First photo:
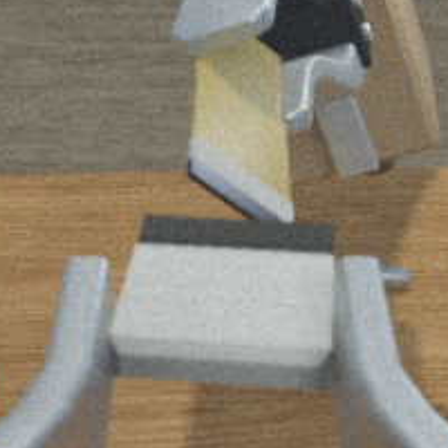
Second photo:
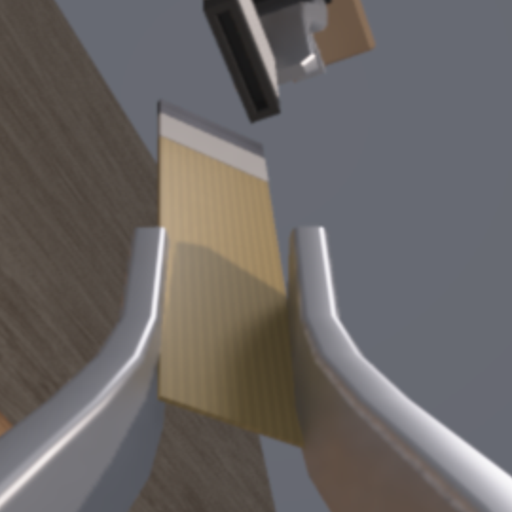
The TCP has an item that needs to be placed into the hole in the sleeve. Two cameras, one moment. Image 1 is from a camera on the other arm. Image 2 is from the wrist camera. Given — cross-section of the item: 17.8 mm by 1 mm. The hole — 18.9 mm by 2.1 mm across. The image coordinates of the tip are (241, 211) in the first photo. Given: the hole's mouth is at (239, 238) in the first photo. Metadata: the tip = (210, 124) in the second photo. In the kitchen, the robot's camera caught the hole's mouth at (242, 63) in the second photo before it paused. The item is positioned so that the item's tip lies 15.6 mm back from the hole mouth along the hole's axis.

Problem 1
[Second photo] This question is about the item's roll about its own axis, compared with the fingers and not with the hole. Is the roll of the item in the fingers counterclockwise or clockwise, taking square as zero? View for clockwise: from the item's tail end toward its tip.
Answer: clockwise

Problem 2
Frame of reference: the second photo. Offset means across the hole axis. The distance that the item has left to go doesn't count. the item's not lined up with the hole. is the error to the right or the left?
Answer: to the left

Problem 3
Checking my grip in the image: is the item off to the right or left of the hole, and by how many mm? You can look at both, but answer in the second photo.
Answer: Left, 5.3 mm

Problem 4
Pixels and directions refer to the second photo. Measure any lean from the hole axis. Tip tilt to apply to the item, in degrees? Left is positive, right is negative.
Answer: -3°

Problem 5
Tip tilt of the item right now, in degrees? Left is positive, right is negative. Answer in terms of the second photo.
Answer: +3°

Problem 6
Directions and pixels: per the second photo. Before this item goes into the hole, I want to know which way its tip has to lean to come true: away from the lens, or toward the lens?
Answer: Away from the lens

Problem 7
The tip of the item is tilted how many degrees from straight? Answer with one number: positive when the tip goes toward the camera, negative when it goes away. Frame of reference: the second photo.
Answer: +4°

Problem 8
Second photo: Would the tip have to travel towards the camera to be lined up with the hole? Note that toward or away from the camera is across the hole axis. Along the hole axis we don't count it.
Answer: yes

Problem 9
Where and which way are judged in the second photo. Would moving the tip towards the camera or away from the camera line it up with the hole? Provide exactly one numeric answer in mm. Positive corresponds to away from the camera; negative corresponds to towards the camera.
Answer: -3.0

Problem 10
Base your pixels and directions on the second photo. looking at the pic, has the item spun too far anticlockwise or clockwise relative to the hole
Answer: anticlockwise
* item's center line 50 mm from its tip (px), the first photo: (241, 48)
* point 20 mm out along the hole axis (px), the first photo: (252, 155)
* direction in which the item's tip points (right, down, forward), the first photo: [-0.01, 0.49, -0.87]
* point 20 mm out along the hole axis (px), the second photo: (245, 119)
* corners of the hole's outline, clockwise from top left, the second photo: (216, 15), (228, 11), (268, 108), (256, 112)
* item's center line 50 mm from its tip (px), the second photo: (231, 368)
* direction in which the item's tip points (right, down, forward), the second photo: [-0.08, -0.52, 0.85]
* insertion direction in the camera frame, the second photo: [-0.02, -0.45, 0.89]
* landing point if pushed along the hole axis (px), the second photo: (211, 80)
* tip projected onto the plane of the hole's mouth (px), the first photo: (230, 280)

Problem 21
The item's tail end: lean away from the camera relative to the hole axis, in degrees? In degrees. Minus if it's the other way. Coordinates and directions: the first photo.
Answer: -1
